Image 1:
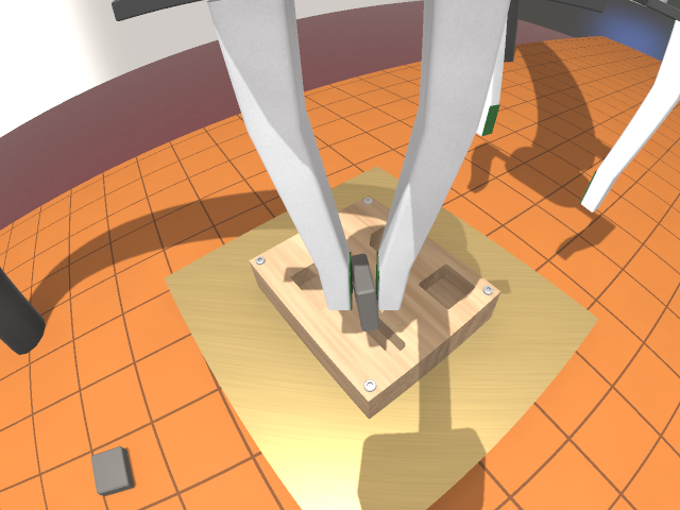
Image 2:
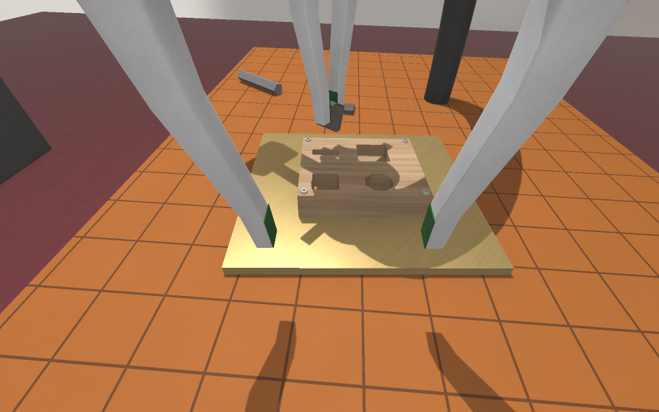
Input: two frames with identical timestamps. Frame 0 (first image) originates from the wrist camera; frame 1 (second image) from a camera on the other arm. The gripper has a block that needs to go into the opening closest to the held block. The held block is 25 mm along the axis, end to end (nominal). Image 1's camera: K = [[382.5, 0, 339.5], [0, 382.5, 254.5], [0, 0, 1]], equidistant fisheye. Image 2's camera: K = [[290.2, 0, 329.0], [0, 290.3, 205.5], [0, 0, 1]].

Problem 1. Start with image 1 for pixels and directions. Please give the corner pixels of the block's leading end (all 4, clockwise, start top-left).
(356, 296), (369, 293), (378, 328), (364, 331)

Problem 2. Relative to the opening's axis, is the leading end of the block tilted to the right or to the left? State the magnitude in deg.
4° right

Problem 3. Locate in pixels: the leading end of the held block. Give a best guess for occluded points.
(367, 311)

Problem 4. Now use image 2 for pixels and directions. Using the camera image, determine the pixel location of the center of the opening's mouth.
(325, 152)

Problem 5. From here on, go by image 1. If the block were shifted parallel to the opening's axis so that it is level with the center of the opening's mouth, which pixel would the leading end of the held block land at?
(368, 338)

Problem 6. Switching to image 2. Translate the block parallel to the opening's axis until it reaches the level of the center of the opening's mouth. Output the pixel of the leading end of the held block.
(327, 148)

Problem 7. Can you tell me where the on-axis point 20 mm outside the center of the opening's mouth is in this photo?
(325, 134)

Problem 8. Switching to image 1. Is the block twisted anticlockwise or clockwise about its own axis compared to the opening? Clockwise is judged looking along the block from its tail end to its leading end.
clockwise

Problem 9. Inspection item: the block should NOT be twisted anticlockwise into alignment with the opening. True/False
False

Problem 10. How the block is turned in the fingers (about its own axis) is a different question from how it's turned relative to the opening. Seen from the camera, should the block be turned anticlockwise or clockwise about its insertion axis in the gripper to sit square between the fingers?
Clockwise

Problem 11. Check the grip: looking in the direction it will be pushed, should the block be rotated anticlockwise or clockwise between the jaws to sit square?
It should be rotated clockwise between the jaws.

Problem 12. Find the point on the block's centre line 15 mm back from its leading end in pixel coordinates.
(363, 288)

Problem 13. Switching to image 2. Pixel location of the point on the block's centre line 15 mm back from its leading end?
(330, 112)

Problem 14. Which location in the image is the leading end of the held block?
(328, 127)

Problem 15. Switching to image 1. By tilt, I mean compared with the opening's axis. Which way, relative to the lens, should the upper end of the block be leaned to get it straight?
Toward the lens

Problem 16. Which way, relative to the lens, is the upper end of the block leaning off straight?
Away from the lens

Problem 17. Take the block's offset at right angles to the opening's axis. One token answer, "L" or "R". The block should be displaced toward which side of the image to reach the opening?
R

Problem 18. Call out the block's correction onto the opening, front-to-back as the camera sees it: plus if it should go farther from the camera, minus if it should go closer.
+2.6 mm

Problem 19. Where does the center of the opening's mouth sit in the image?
(382, 334)

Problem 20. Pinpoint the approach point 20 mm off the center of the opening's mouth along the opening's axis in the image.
(382, 311)

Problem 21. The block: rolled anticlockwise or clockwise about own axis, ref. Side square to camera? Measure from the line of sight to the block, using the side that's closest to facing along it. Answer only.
anticlockwise
